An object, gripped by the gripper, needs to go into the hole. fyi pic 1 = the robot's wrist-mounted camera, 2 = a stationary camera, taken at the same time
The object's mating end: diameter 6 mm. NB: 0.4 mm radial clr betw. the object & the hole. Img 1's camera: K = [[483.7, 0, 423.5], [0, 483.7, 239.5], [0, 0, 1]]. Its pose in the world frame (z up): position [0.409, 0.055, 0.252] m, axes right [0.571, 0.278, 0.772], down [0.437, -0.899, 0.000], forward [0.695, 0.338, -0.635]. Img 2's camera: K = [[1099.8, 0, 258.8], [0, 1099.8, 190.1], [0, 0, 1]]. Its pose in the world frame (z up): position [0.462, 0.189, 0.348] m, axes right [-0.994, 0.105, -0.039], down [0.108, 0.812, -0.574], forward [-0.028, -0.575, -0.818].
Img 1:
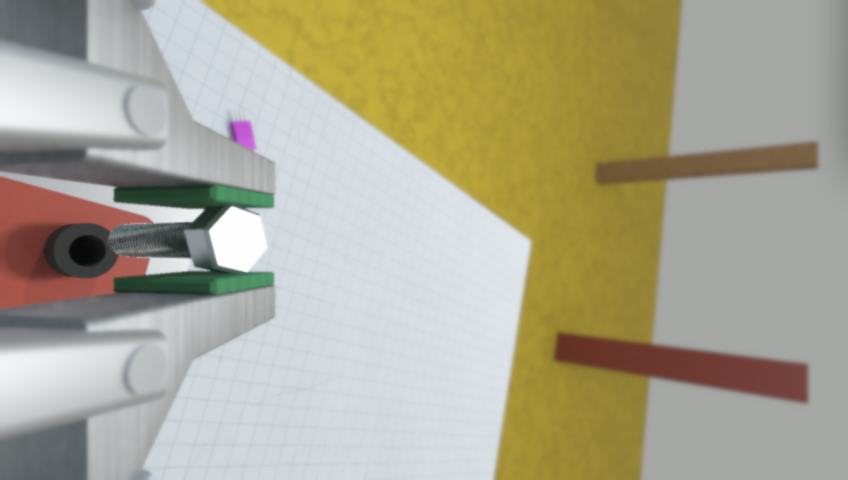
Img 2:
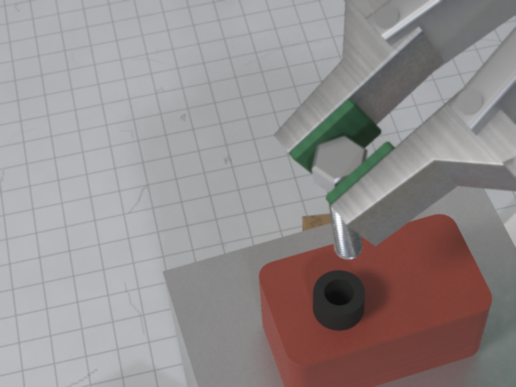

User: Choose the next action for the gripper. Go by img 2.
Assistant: Tilt the object's back end 4.1° right and 3.4° farther from the camera, pivoting on its tip. Shift the object 1.6 mm left and 1.5 mm farther from the camera. Then slide it straight in.
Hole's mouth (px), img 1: (87, 250)
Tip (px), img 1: (125, 240)
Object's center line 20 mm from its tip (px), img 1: (186, 240)
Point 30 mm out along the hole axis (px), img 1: (146, 253)
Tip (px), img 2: (348, 247)
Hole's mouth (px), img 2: (339, 292)
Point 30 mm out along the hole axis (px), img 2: (342, 218)
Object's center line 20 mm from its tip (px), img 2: (343, 196)
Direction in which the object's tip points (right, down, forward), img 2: [0.12, 0.53, 0.84]
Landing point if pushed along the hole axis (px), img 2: (345, 298)
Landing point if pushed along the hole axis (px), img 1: (86, 240)
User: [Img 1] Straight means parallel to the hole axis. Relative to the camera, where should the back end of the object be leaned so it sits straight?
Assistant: Toward the camera
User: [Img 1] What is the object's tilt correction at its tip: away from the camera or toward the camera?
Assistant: The tip needs 5.3° away from the camera.
